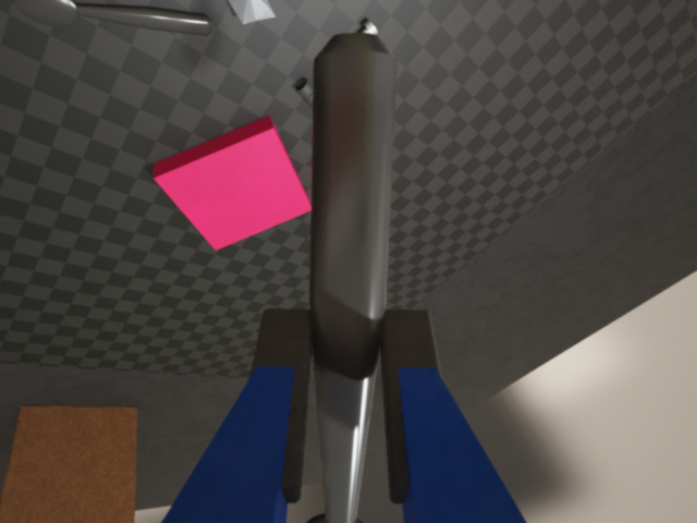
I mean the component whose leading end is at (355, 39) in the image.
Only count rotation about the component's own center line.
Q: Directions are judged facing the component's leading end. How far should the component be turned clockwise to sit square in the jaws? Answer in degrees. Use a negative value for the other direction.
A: -11
